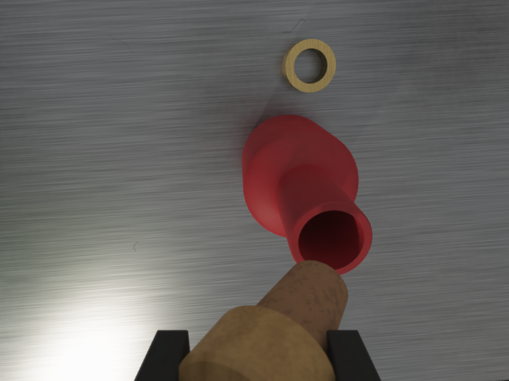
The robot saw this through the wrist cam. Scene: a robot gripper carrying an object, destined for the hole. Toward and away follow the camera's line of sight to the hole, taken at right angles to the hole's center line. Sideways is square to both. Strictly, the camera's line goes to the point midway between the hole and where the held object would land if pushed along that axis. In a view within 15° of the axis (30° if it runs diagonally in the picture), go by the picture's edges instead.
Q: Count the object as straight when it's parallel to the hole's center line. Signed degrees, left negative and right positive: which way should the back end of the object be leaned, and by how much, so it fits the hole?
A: +30°
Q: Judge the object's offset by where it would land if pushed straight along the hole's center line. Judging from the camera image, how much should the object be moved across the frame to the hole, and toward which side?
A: 9 mm toward the right
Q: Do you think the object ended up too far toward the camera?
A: No
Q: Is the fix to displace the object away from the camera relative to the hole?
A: No
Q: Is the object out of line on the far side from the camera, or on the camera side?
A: On the far side from the camera, 3 mm.
